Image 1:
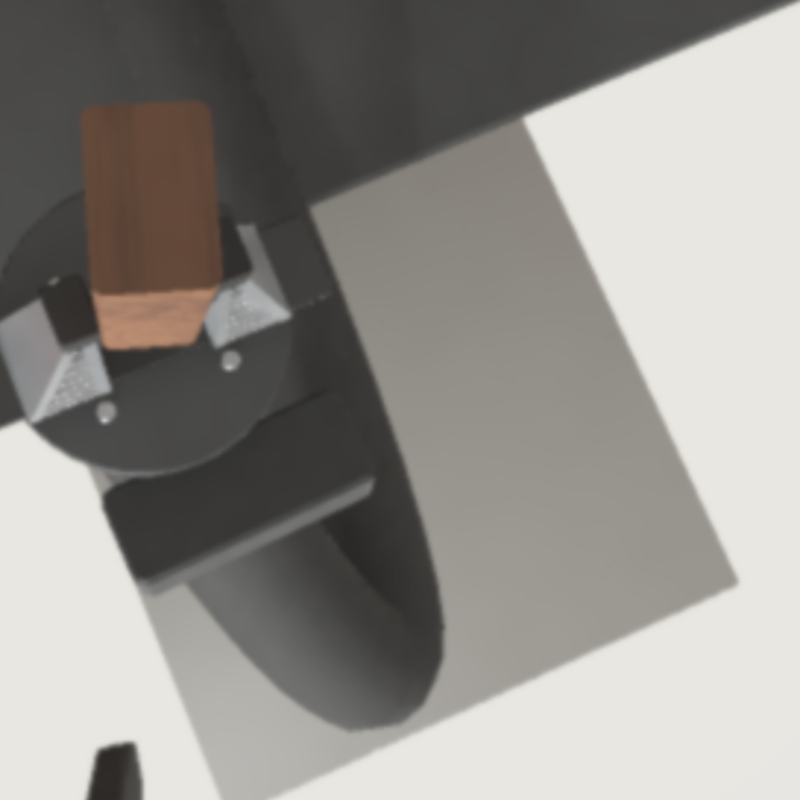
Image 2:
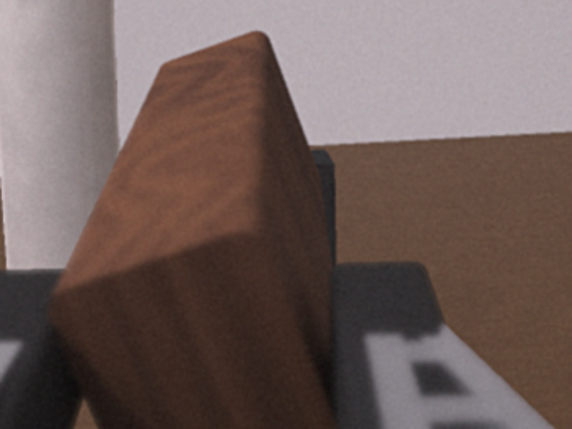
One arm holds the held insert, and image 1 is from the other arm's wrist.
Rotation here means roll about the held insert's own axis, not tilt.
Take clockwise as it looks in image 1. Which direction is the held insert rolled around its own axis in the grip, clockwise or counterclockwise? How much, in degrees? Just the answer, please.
Clockwise, 18°
